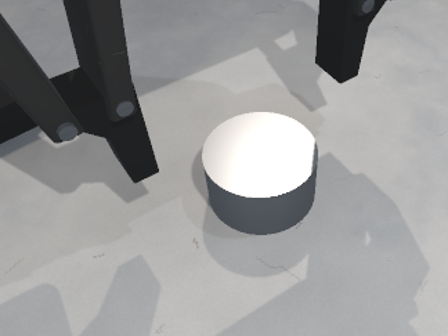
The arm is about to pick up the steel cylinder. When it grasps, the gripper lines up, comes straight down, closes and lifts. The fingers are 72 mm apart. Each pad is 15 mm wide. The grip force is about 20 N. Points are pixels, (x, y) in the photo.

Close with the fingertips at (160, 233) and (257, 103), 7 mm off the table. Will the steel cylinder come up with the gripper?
No
